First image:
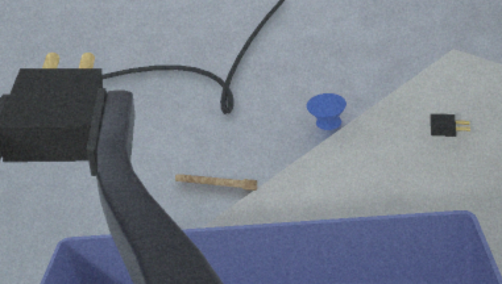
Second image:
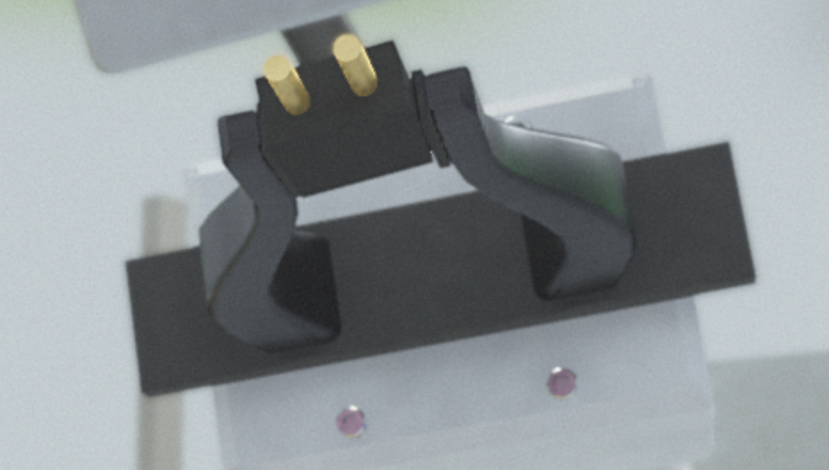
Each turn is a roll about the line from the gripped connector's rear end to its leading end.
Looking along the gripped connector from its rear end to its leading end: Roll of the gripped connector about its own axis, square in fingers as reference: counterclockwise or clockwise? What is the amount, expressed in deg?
Clockwise, 4°
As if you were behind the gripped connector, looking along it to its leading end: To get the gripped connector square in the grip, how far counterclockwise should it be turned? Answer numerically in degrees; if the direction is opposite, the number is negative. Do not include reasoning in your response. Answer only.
+4
